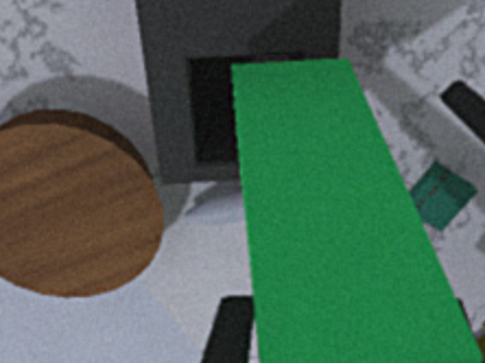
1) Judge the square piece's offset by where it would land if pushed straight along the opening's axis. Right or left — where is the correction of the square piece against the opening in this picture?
Left
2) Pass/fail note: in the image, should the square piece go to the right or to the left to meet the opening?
To the left
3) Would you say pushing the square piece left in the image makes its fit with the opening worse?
No
